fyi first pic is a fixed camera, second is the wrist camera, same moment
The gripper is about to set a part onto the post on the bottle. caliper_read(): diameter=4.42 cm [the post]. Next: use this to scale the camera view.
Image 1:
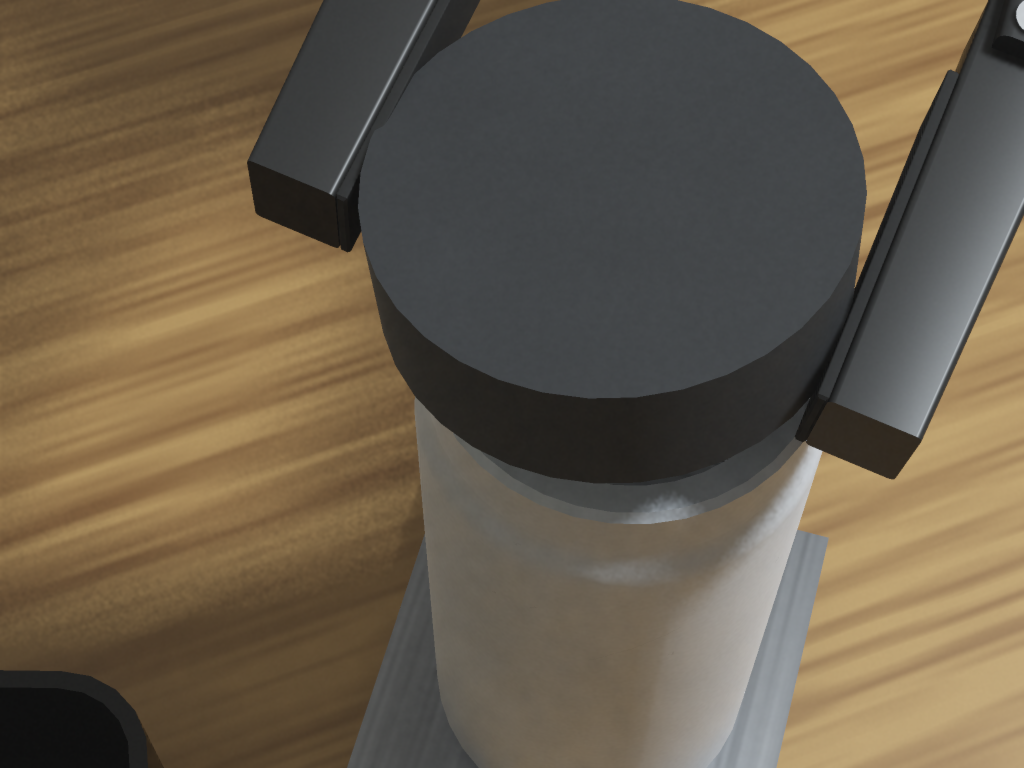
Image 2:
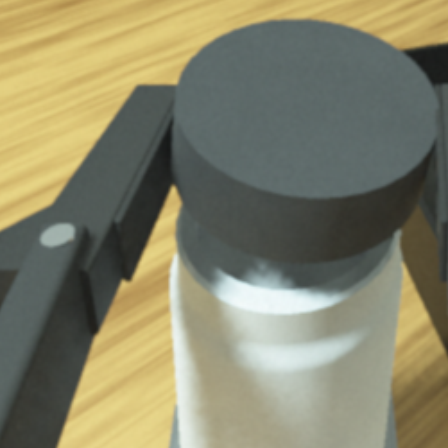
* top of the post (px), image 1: (627, 333)
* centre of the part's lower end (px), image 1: (614, 278)
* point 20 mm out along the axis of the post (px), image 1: (638, 234)
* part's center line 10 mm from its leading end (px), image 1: (611, 219)
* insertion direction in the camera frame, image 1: [0.00, 0.47, 0.88]
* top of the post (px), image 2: (290, 213)
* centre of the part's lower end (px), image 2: (301, 158)
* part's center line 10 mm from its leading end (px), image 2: (307, 119)
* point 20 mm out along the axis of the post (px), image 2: (292, 134)
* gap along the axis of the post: 12.9 mm
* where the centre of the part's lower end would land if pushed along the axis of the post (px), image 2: (299, 207)
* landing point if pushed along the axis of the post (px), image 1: (608, 339)

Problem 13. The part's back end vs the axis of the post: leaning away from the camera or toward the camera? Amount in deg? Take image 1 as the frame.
away, 3.7°

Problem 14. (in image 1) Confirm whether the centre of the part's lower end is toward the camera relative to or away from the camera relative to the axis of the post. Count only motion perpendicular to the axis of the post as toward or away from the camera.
toward

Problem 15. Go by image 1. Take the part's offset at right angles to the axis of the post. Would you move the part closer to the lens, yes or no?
No

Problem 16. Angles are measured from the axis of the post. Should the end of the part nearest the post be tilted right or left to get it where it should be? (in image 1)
left

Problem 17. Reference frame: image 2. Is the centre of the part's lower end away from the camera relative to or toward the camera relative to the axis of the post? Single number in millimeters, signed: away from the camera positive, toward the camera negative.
1.4

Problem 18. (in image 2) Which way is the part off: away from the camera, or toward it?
away
